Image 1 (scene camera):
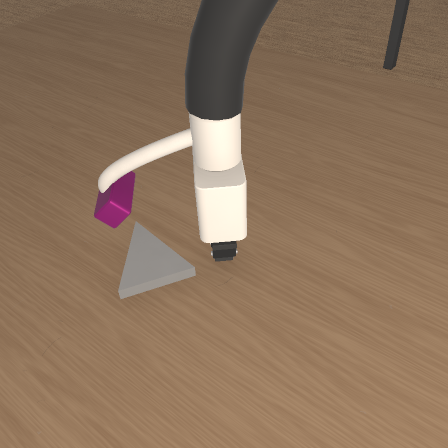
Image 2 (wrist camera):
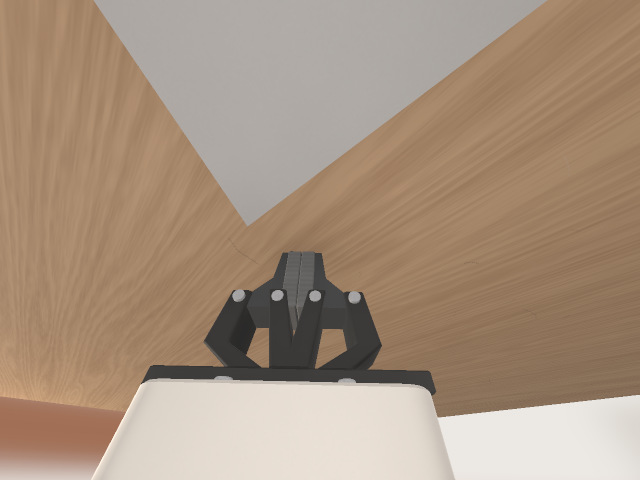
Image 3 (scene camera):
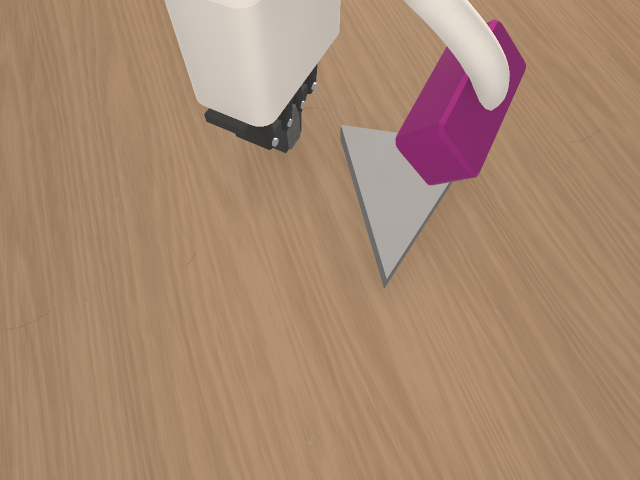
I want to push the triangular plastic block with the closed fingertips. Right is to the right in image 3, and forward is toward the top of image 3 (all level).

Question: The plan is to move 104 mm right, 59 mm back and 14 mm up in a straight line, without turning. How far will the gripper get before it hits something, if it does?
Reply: About 30 mm
